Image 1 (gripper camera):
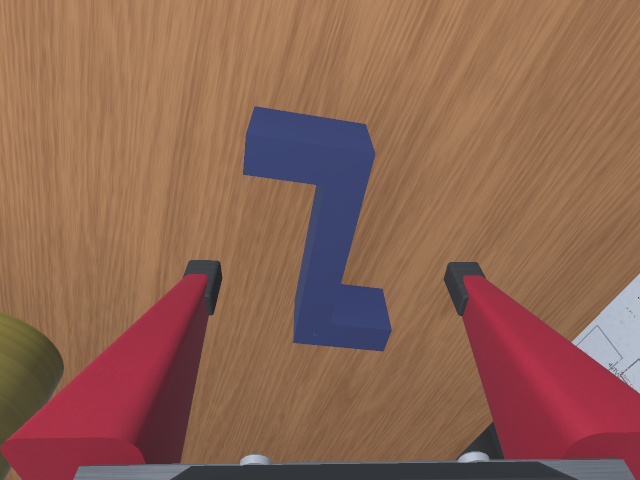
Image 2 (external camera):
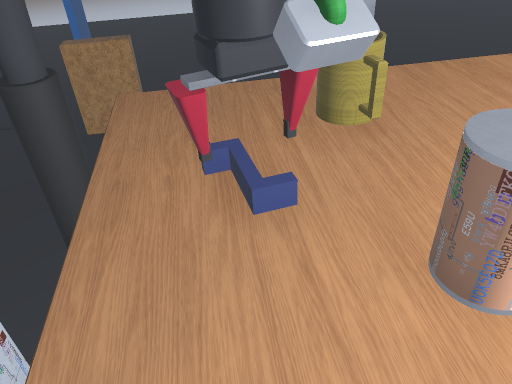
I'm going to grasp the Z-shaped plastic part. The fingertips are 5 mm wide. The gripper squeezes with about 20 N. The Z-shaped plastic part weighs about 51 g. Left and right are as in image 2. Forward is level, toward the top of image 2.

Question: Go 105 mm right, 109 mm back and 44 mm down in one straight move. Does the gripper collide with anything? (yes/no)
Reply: yes
